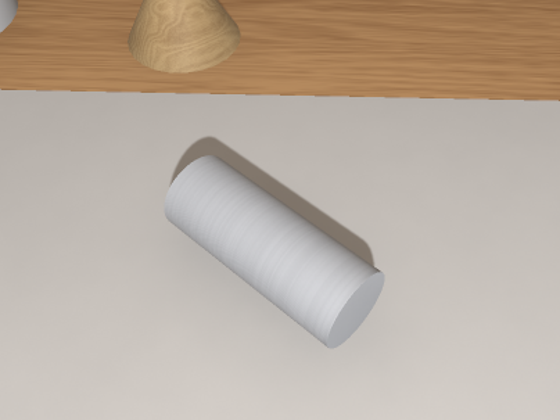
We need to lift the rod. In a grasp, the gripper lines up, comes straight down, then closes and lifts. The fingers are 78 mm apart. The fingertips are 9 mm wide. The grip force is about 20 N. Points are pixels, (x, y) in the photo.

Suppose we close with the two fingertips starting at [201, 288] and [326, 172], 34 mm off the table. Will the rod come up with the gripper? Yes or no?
No
